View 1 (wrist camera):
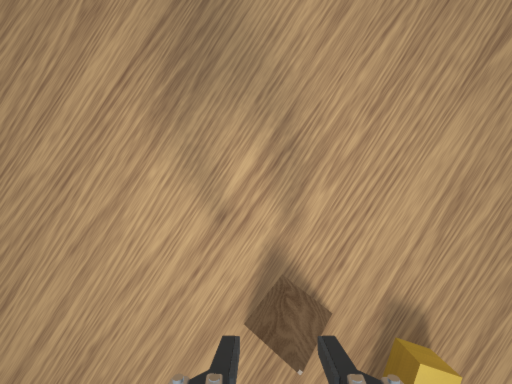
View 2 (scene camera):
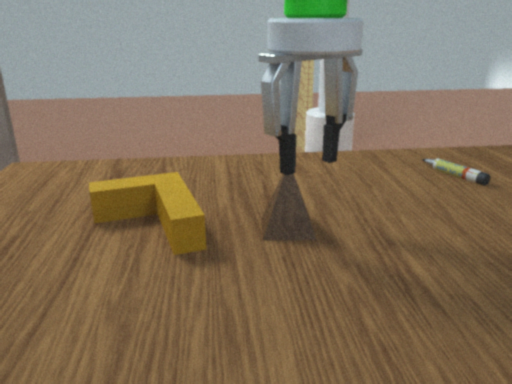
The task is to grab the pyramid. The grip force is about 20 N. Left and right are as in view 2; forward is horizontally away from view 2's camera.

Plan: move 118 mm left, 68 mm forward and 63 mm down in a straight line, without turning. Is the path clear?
No.
